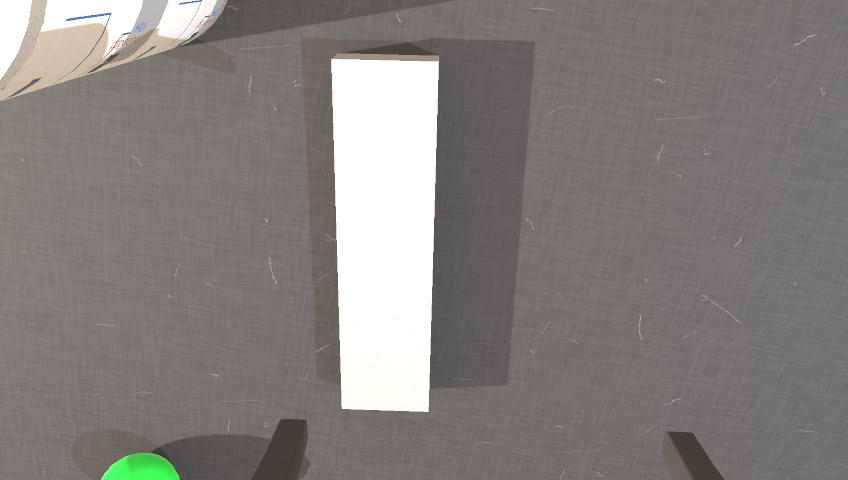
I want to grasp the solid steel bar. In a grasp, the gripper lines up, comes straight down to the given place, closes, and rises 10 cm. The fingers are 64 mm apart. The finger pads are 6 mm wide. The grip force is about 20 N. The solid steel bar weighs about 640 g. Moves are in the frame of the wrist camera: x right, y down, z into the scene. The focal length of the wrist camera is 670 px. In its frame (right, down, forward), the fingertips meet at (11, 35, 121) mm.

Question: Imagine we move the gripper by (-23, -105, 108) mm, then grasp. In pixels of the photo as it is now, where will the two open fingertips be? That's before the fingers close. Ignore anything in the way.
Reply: (296, 32) and (483, 36)

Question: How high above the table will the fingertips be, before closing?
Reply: 7 mm

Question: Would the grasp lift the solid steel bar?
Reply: No.

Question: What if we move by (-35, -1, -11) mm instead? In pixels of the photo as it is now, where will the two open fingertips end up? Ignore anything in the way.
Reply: (79, 444) and (470, 457)

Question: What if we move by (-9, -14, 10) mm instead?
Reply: (268, 341) and (596, 352)

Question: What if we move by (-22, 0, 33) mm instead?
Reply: (234, 389) and (513, 398)

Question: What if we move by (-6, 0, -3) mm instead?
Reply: (272, 435) and (637, 447)
